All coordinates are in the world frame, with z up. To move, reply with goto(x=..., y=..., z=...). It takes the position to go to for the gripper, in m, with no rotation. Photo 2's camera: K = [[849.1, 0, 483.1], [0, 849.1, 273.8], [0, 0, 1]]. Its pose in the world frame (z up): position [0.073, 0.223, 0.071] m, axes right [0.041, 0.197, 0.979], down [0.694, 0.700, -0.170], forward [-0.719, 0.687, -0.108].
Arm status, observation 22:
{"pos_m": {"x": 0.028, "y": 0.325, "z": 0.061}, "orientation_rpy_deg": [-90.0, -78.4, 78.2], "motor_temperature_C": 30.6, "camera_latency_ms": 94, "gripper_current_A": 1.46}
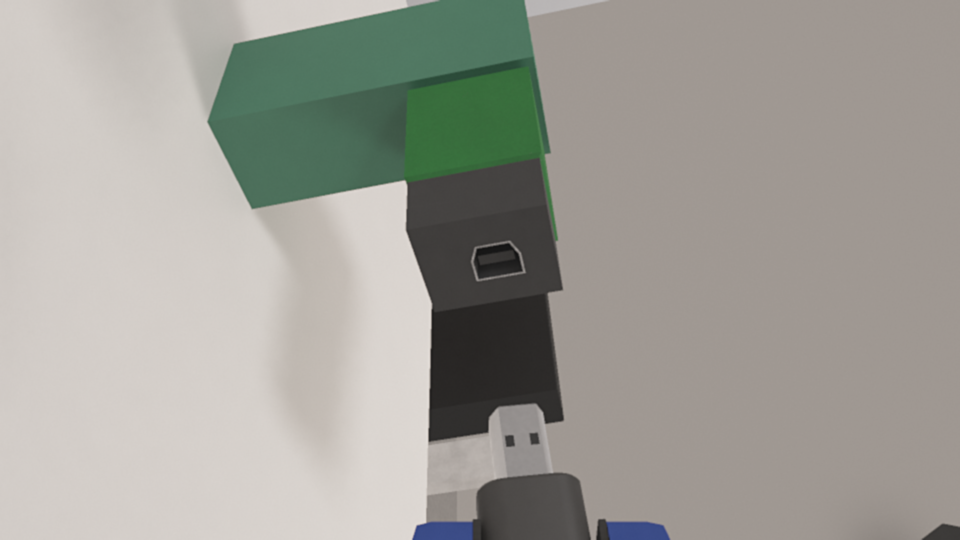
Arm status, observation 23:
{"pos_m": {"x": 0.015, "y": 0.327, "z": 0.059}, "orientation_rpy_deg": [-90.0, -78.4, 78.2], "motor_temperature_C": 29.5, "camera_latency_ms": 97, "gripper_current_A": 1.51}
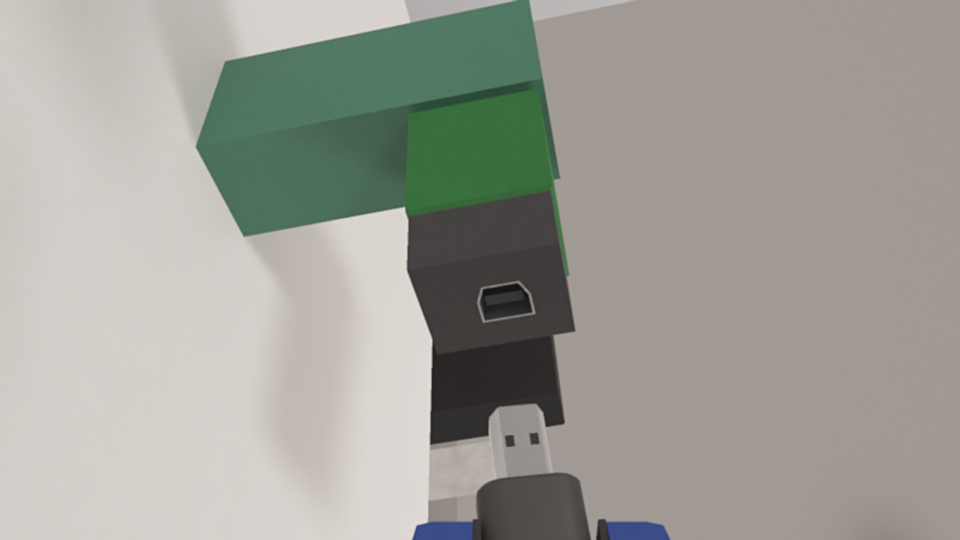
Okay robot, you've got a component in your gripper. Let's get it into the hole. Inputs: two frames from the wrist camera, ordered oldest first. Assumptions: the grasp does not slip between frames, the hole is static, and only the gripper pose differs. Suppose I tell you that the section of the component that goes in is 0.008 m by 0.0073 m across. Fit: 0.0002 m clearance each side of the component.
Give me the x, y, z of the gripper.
{"x": 0.015, "y": 0.327, "z": 0.059}

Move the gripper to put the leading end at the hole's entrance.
goto(x=-0.006, y=0.324, z=0.059)

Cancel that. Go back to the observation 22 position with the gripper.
goto(x=0.028, y=0.325, z=0.061)

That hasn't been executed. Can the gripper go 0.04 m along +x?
goto(x=0.055, y=0.327, z=0.059)

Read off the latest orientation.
[-90.0, -78.4, 78.2]
